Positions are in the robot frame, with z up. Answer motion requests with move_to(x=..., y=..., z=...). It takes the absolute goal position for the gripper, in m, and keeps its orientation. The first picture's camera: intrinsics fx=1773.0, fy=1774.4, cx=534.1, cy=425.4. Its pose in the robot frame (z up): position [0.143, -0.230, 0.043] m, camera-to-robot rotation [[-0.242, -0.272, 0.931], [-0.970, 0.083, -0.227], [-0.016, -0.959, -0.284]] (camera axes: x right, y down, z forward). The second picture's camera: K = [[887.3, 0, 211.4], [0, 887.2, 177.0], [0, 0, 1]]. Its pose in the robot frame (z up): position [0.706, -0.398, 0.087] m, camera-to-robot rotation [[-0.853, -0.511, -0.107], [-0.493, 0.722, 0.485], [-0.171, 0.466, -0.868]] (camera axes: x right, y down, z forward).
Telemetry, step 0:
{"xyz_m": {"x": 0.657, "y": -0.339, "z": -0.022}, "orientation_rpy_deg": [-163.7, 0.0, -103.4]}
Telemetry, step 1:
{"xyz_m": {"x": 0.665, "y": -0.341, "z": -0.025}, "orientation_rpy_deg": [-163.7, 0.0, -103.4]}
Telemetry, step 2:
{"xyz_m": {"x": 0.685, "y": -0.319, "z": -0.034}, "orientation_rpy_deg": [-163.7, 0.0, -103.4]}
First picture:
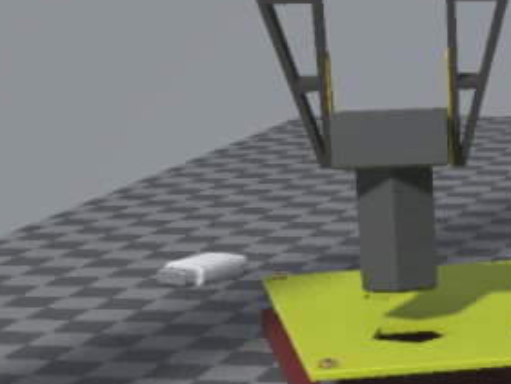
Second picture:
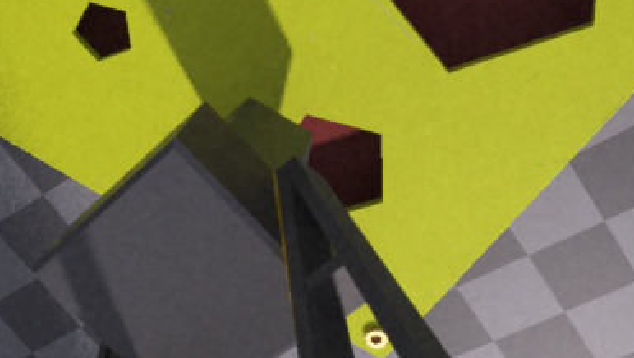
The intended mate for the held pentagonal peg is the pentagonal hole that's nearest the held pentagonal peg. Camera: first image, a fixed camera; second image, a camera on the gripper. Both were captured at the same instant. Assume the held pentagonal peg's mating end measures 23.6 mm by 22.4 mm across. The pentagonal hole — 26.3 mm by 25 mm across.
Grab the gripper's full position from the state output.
{"x": 0.685, "y": -0.319, "z": -0.034}
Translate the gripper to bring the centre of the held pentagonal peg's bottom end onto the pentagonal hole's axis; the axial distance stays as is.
move_to(x=0.669, y=-0.319, z=-0.034)
